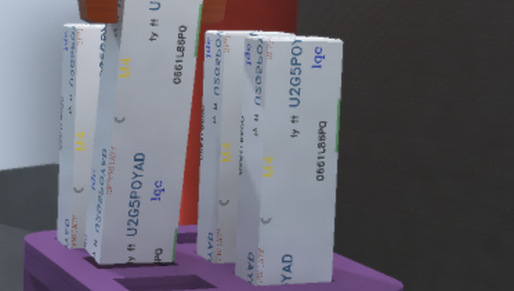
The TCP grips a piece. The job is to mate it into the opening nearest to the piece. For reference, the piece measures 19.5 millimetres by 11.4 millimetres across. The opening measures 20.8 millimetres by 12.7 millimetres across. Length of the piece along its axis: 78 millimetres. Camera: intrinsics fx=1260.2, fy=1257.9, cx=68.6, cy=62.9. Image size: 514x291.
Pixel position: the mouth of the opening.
(129, 261)

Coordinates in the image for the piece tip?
(128, 256)

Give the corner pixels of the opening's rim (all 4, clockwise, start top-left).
(81, 257), (159, 253), (179, 265), (98, 269)

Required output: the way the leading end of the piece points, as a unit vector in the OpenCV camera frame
[-0.09, 0.98, 0.20]

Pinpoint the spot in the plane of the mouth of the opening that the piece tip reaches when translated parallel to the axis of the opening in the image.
(128, 260)

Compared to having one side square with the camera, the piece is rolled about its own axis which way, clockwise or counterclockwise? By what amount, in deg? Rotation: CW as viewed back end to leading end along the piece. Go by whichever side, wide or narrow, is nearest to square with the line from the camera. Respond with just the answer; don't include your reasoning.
counterclockwise, 23°

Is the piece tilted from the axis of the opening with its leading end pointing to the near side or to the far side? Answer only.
far side

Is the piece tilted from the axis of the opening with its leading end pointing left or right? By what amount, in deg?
left, 4°

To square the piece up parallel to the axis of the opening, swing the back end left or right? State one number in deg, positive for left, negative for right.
4

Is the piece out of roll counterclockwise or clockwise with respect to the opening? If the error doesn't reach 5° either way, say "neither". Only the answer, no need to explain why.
neither
